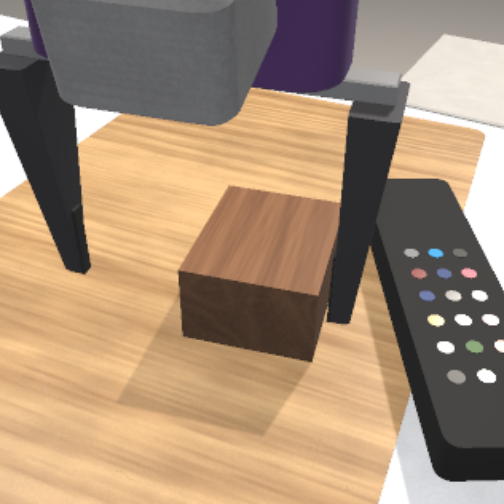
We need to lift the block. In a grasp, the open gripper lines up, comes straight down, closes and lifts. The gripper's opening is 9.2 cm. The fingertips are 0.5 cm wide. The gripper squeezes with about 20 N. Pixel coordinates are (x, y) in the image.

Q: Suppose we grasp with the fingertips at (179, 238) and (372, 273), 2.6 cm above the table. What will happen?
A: It's held firmly, and lifts cleanly.
